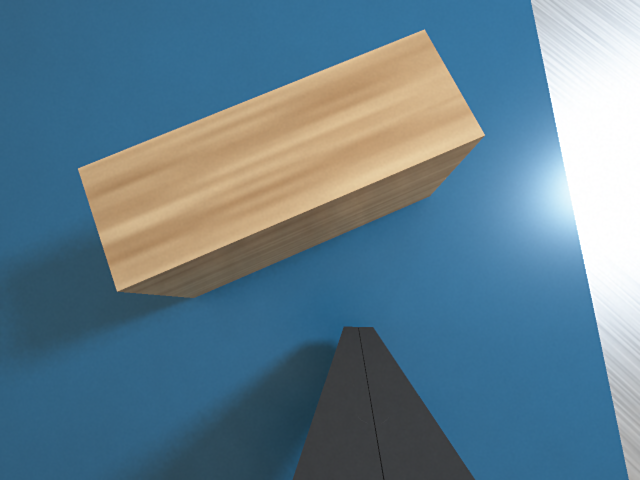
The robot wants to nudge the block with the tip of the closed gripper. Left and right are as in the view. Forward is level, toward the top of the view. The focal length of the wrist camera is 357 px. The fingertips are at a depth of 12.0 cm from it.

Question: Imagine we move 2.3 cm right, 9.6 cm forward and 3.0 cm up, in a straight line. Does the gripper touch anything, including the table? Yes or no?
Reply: Yes

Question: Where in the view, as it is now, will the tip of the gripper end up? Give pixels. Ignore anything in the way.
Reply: [435, 22]

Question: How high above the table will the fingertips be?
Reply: 3.8 cm

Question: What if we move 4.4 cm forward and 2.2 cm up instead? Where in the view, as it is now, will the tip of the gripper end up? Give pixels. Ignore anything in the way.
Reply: [360, 196]

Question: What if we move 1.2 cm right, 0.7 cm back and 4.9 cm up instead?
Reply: [441, 405]
